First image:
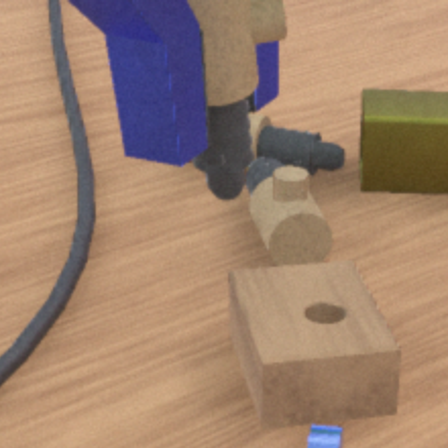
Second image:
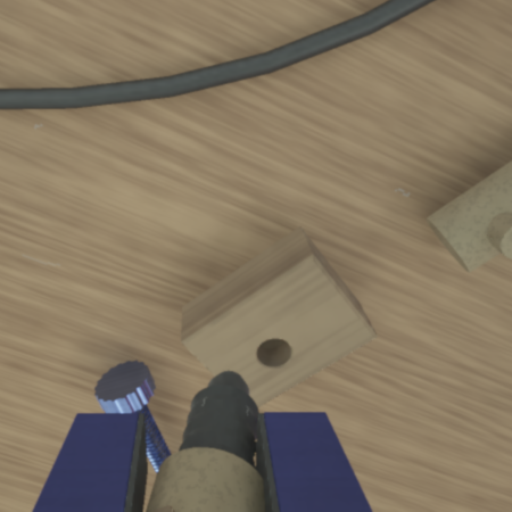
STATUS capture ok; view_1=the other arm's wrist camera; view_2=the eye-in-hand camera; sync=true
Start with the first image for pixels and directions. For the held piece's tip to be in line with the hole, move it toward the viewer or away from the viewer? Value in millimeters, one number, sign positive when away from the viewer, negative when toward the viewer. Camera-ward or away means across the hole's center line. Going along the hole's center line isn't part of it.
+4.1
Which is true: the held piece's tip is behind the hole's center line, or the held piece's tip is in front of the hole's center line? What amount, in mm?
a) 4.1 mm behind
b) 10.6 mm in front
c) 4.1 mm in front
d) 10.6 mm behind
c
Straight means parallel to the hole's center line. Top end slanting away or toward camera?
toward
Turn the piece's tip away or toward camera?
toward
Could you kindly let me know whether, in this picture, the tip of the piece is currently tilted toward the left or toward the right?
The tip is tilted toward the right.
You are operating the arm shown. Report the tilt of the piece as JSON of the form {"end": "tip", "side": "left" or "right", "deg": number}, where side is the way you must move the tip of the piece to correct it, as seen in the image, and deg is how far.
{"end": "tip", "side": "left", "deg": 5}
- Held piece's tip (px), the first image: x=227, y=192
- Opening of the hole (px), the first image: x=325, y=312
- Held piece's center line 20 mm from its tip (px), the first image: x=214, y=88
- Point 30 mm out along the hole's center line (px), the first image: x=329, y=163
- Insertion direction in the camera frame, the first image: [-0.05, 0.79, 0.61]
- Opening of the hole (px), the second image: x=274, y=353
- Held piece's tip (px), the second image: x=230, y=382
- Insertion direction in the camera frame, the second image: [0.00, -0.42, 0.91]
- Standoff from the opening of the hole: 26.0 mm
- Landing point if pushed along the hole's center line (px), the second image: x=223, y=299
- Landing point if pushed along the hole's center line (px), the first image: x=230, y=322
